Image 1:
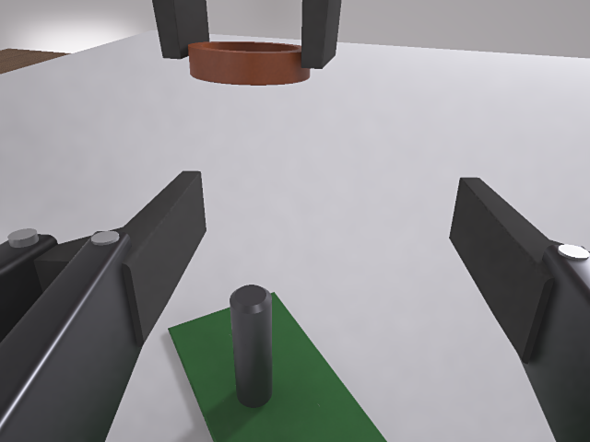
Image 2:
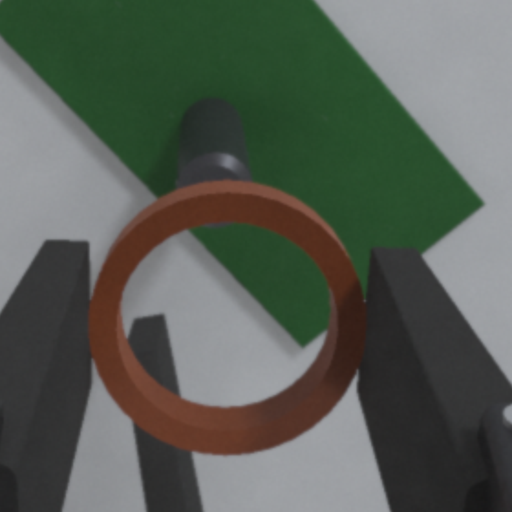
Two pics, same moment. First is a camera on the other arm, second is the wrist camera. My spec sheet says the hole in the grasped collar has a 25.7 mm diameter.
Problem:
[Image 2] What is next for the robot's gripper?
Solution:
Swing the grasped collar's back end 5° away from the camera, pivoting on its leading end. Shift the grasped collar 7.0 mm away from the camera. Then push it straight on.
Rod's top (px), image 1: (250, 294)
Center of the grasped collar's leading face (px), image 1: (250, 75)
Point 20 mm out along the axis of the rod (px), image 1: (248, 248)
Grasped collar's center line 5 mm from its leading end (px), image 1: (250, 55)
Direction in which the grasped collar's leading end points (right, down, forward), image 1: [-0.04, 0.89, 0.45]
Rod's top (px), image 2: (215, 193)
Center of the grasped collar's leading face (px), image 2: (225, 310)
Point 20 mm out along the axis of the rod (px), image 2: (216, 227)
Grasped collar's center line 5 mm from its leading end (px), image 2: (226, 323)
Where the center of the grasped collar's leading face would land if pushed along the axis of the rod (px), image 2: (215, 157)
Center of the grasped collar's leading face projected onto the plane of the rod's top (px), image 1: (256, 282)
